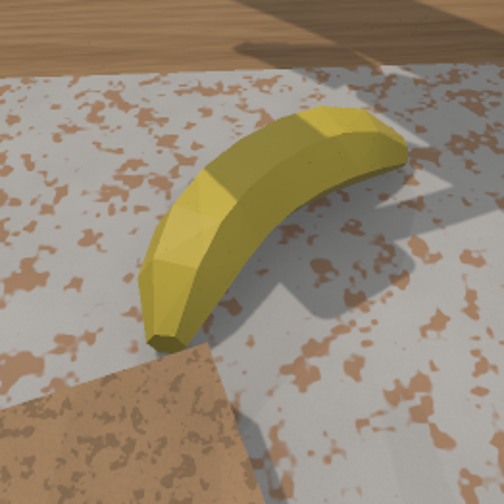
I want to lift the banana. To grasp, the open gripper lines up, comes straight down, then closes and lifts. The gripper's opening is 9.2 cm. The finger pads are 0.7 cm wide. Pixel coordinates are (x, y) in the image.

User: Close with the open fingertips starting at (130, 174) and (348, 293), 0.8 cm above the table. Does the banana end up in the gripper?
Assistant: Yes
